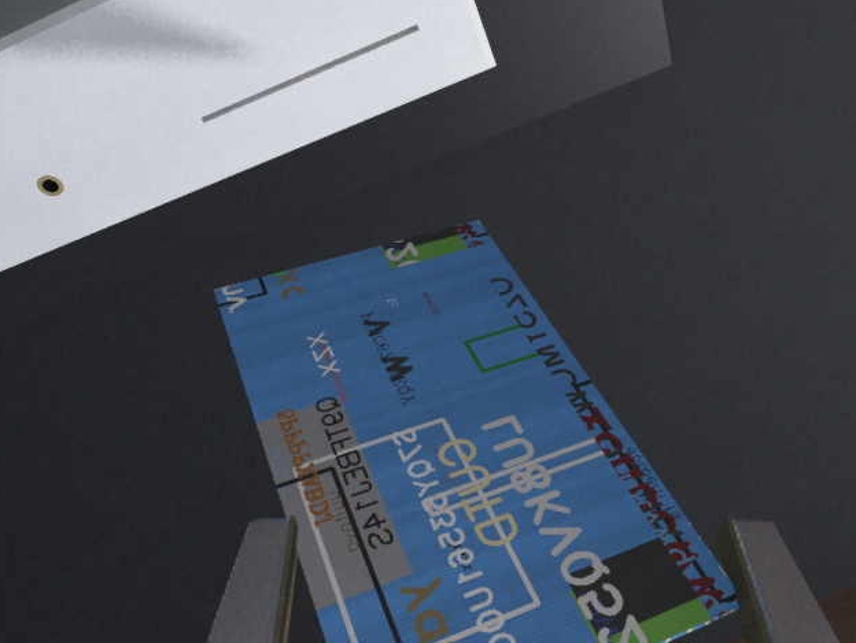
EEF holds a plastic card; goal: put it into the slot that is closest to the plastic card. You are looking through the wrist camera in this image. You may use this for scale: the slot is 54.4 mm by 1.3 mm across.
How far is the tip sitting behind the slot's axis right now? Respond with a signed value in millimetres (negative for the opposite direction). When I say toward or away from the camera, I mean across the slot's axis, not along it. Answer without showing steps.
11.4
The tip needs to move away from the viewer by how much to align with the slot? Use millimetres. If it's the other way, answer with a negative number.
-11.4
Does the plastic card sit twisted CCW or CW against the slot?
It sits twisted 21° CW.
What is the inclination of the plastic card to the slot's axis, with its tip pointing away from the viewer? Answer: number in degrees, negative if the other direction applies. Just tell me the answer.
-1
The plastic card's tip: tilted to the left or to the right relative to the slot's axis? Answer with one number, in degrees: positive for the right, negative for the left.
-15
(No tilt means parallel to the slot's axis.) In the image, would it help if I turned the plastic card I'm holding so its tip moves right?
Yes
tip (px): [352, 254]
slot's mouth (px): [306, 75]
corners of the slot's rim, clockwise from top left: [203, 116], [412, 26], [414, 31], [206, 121]
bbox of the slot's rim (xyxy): [203, 26, 414, 121]
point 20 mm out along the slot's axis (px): [308, 122]
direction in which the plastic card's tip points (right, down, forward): [-0.38, -0.68, 0.62]
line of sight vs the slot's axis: 28 degrees
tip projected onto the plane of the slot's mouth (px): [338, 118]
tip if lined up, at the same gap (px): [313, 209]
